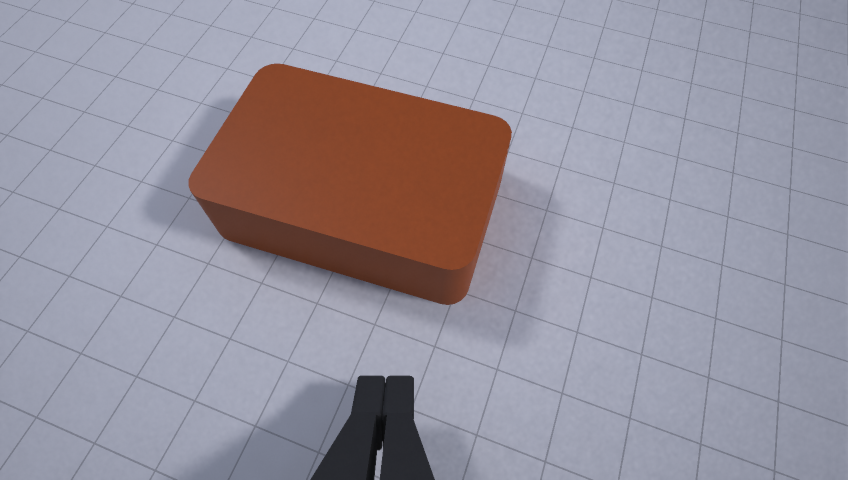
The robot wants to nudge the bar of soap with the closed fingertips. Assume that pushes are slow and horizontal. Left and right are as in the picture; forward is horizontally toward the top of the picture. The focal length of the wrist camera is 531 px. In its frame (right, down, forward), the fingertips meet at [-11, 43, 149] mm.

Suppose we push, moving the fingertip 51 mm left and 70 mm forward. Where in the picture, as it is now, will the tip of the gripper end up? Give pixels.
[243, 184]

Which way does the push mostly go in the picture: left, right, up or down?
up

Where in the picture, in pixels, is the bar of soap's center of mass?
[359, 179]

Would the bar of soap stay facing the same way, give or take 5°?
No.

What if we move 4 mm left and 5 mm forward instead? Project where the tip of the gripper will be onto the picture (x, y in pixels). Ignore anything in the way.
[372, 374]

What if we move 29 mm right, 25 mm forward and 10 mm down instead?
[481, 319]

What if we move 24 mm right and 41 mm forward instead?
[466, 261]
